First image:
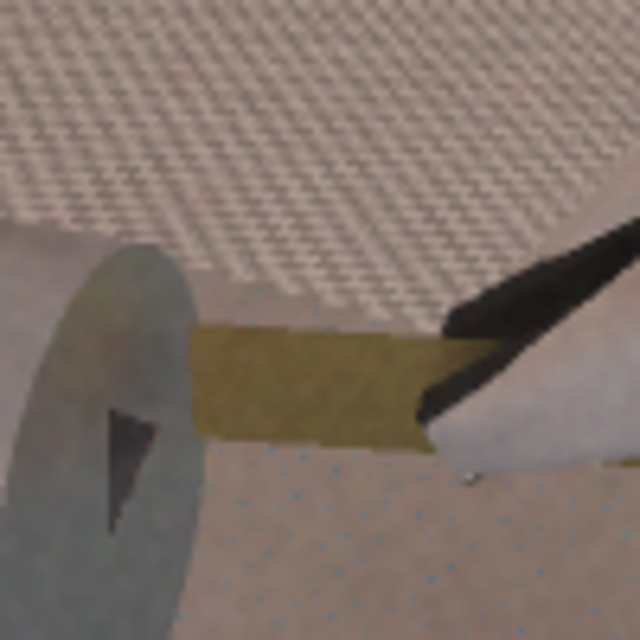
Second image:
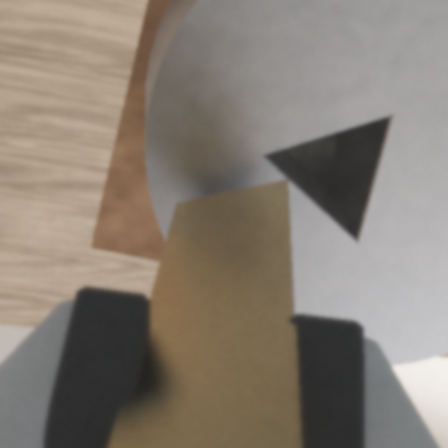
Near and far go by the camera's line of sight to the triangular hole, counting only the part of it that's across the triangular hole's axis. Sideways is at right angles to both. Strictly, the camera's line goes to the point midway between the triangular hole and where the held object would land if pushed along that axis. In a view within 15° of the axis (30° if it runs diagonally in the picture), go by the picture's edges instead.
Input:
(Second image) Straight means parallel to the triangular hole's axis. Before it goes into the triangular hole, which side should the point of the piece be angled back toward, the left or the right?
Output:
It should be angled back toward the left.
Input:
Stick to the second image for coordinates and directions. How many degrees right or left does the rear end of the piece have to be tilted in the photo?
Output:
8° right.
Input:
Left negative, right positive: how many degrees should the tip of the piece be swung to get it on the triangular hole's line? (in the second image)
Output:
-8°
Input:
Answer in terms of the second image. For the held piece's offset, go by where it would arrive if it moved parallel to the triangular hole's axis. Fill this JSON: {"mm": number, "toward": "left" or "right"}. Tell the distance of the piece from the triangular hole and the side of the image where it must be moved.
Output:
{"mm": 13.4, "toward": "right"}
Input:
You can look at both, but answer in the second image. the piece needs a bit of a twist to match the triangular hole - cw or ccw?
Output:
ccw
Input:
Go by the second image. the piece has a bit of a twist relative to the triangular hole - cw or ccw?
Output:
cw
